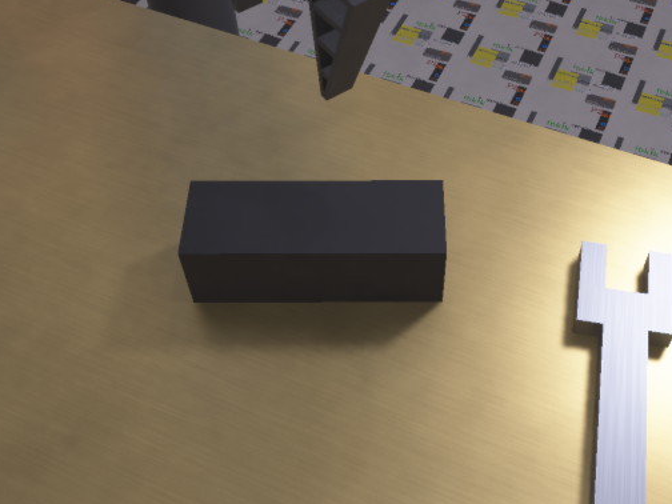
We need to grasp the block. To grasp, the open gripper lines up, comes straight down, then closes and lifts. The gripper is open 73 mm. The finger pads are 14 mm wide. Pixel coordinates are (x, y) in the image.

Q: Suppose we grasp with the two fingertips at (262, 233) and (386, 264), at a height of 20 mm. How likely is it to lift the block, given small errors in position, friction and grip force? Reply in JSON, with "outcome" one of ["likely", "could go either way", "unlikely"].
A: {"outcome": "unlikely"}
